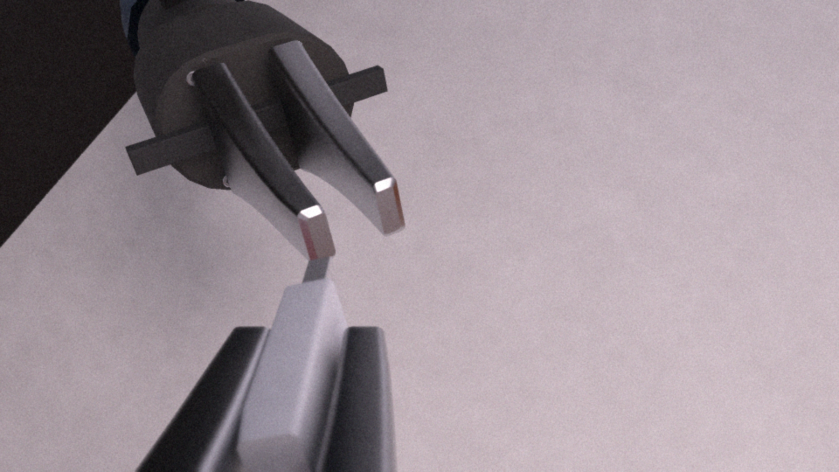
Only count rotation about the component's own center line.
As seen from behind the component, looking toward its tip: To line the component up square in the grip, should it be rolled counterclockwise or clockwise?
Clockwise
